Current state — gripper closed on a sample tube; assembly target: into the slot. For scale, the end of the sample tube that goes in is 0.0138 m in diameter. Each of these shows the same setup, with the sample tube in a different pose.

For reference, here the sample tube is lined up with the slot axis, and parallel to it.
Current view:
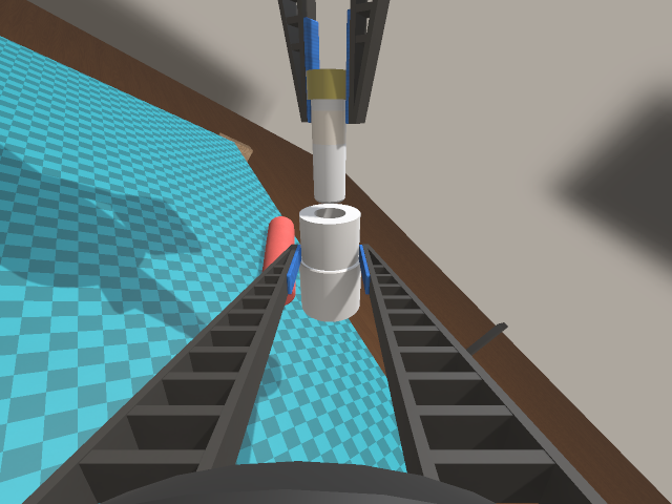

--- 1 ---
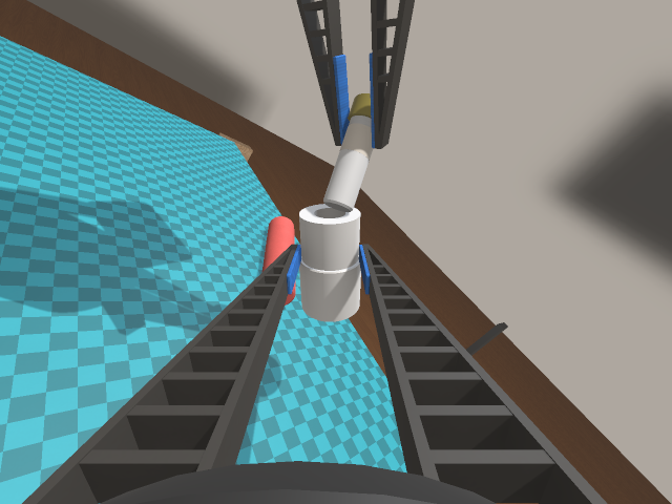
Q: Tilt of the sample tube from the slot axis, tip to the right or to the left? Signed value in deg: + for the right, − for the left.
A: -19
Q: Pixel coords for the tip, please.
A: [337, 207]
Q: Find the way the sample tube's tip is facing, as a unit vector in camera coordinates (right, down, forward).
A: [-0.31, 0.95, -0.05]

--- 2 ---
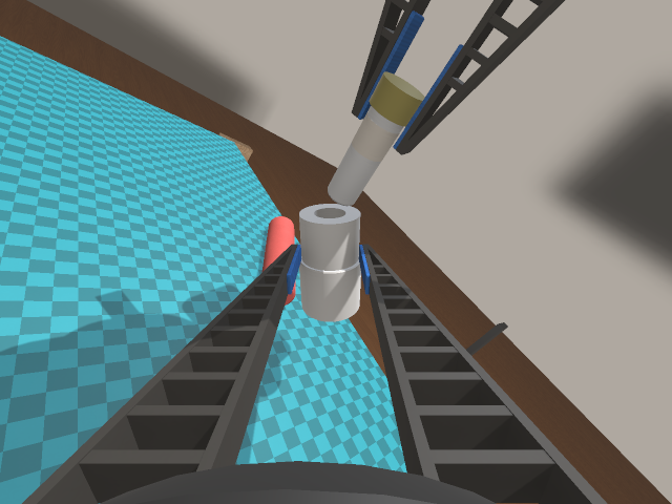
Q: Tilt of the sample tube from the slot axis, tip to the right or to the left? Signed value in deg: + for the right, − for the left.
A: -25
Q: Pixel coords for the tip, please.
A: [340, 196]
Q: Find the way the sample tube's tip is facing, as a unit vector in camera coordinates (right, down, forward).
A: [-0.43, 0.61, 0.66]

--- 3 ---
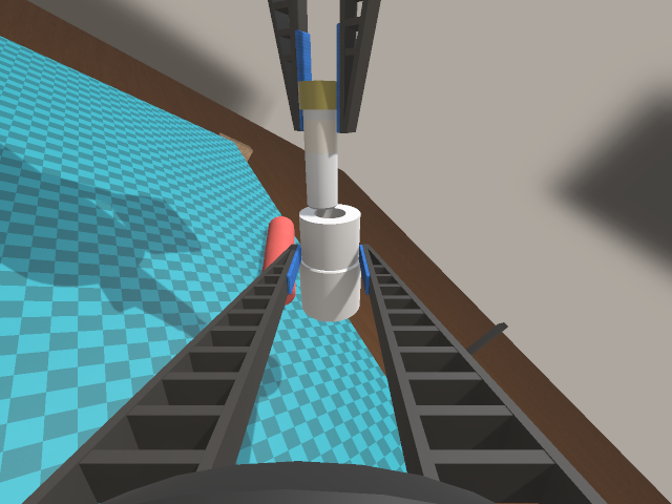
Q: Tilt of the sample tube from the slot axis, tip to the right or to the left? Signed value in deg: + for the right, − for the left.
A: 0
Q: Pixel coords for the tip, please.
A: [322, 205]
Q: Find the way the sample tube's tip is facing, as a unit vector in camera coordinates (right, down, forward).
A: [0.00, 0.89, 0.45]

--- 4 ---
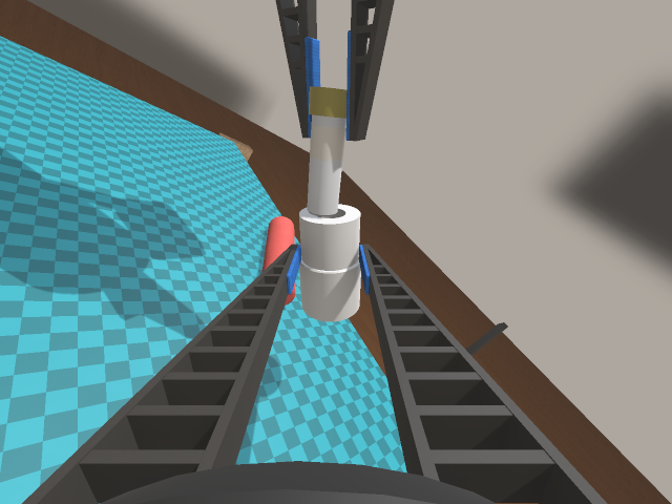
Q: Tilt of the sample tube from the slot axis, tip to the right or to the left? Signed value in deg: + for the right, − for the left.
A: -5
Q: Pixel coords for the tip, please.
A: [322, 212]
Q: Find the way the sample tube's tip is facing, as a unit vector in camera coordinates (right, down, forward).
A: [-0.09, 0.89, 0.45]

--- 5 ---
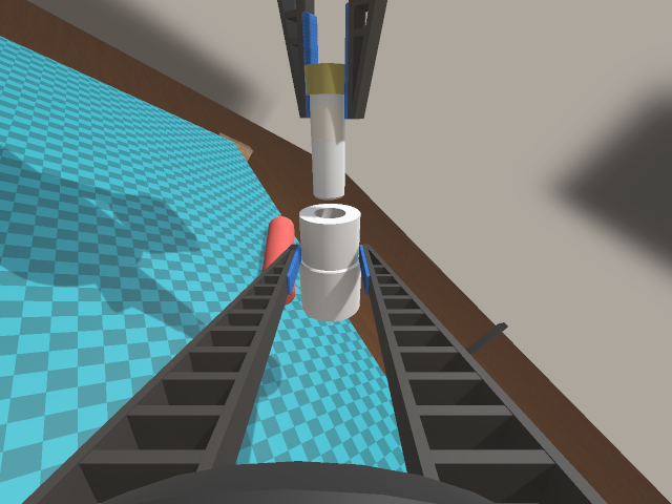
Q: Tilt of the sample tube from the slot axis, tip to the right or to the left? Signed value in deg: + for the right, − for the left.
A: 0
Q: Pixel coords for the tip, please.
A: [329, 196]
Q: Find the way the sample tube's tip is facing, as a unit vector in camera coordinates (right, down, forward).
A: [0.00, 0.89, 0.45]

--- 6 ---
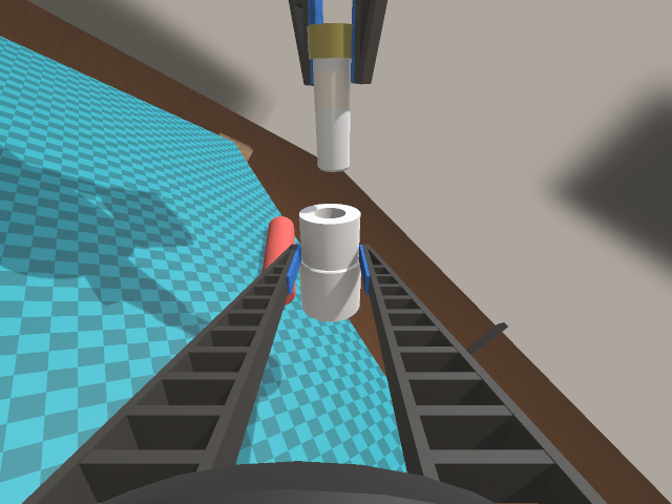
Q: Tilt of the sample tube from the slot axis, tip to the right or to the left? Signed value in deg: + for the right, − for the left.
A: 1
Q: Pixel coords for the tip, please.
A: [333, 167]
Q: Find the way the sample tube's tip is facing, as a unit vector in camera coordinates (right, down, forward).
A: [0.02, 0.84, 0.54]

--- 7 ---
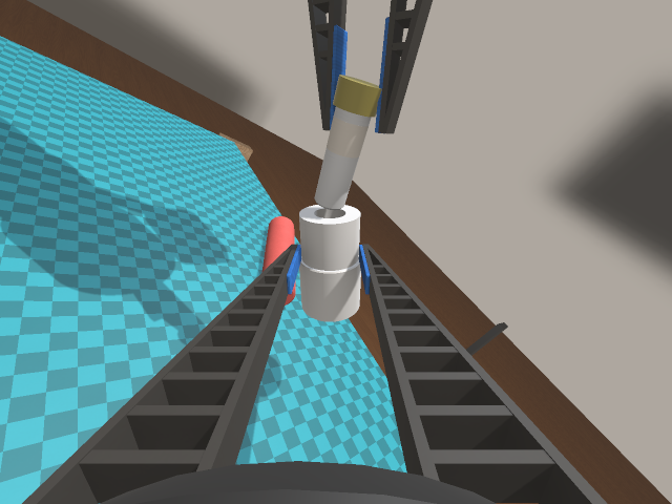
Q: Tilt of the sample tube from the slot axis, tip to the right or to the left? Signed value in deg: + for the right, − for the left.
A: -14
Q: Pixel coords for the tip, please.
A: [329, 203]
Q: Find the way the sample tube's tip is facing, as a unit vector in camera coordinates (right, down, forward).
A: [-0.25, 0.78, 0.57]
